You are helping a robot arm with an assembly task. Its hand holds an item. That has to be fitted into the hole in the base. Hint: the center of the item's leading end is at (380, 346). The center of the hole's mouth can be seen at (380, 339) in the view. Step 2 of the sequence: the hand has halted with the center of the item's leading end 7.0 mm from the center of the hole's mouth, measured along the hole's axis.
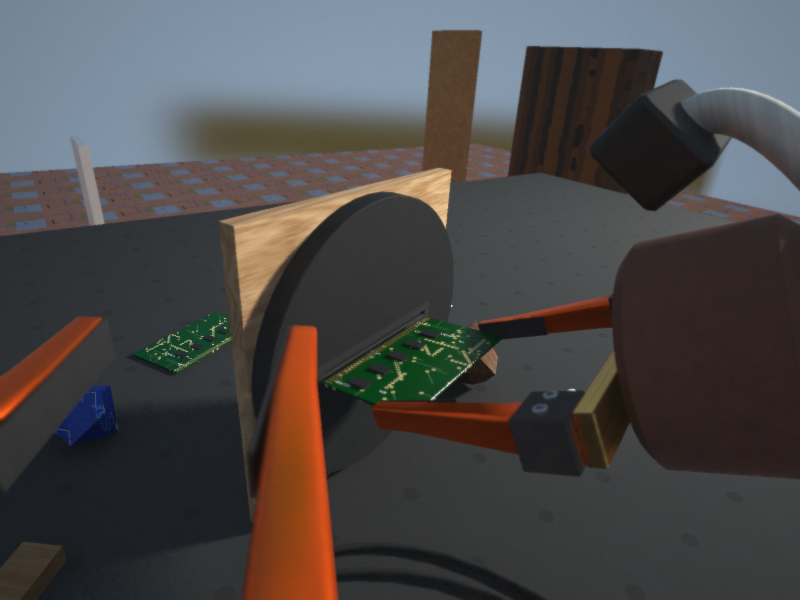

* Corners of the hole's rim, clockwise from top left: (326, 371), (423, 311), (422, 314), (326, 374)
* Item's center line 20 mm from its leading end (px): (413, 357)
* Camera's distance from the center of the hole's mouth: 25.9 cm
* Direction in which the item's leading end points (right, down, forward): [-0.81, -0.20, 0.54]
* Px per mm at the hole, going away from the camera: 1.0
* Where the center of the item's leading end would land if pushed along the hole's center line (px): (369, 342)

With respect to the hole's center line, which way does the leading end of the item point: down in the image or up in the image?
Down

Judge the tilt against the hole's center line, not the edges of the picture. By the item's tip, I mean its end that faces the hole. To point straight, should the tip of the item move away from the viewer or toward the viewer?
toward

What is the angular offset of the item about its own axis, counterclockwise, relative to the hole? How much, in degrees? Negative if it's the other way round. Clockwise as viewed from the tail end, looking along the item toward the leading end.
0

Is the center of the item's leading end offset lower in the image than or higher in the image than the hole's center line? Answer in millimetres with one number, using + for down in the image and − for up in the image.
+3.4

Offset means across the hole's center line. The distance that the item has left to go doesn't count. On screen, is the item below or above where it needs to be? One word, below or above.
below

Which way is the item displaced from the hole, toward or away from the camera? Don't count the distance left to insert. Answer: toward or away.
toward

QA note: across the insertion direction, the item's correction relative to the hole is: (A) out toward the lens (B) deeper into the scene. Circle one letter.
B
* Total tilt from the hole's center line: 6°
